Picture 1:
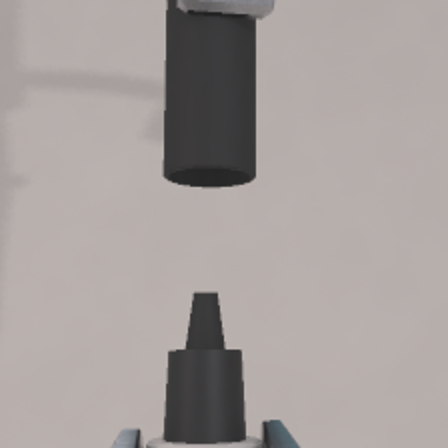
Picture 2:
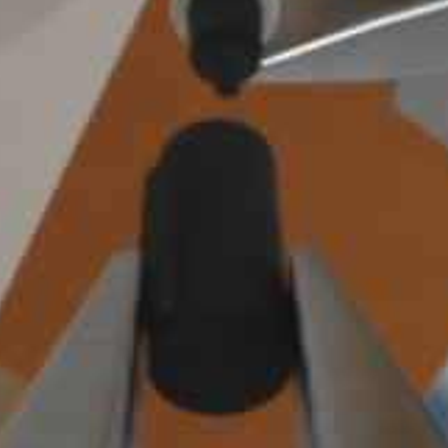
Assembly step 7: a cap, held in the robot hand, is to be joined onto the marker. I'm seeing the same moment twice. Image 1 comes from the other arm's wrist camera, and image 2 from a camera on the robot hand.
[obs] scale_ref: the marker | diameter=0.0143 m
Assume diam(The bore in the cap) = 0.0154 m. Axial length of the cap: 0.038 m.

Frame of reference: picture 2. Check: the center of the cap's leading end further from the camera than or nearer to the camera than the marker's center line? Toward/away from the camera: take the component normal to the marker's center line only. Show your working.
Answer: Picture 2: leading end at [216, 165], marker at [227, 88]
Picture 1: leading end at [209, 177], marker at [205, 292]
Let g be the gap along the axis, d the offset away from picture 2's camera, and s the offset to the right in picture 2
s ≈ -1.9 mm
In picture 2 it looks 11.2 mm out along the axis: 0.56 g + 0.83 d + 0.01 s = 11.2
In picture 1 it looks 21.1 mm out along the axis: 1.0 g + 0.01 d + 0.09 s = 21.1
Solving: g = 21.3 mm, d = -0.8 mm
=> Nearer

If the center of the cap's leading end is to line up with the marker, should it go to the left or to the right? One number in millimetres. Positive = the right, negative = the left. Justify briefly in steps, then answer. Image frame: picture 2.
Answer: Leading end at [216, 165], marker at [227, 88]
Gap along the axis ≈ 21.4 mm
Pushed straight on, it lands at [215, 84]
Its miss has a component of 11.5 px to the left
Scale that way ≈ 6.05 px/mm
Offset = 11.5 / 6.05 = 1.9 mm
=> 1.9
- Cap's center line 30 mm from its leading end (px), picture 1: [211, 25]
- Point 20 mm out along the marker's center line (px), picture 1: [206, 182]
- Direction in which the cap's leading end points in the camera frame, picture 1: [0.00, 0.98, -0.18]
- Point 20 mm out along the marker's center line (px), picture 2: [229, 163]
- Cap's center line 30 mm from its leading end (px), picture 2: [219, 317]
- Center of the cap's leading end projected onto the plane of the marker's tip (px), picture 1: [209, 293]

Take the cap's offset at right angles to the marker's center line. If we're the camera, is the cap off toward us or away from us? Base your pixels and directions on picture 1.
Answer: away from us
